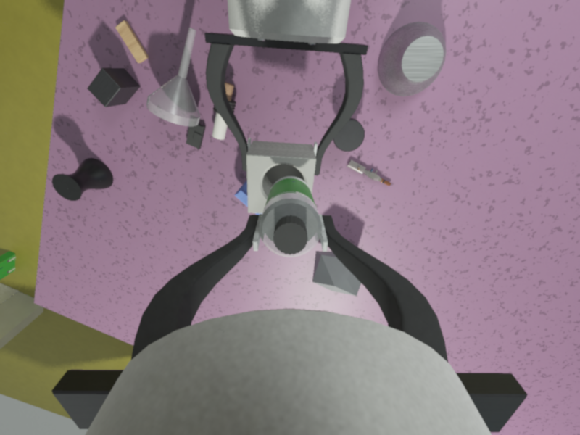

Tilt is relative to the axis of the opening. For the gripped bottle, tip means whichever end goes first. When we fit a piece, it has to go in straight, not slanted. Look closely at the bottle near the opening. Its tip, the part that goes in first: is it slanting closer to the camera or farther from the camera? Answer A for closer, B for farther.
B
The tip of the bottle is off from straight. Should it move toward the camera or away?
toward
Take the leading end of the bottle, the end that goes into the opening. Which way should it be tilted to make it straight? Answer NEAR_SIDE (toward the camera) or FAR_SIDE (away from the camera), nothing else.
NEAR_SIDE
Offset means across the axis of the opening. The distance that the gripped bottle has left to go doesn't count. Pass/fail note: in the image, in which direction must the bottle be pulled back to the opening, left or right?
Left
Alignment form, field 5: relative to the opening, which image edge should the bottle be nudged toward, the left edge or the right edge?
Left edge
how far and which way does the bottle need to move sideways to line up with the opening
6.1 mm left
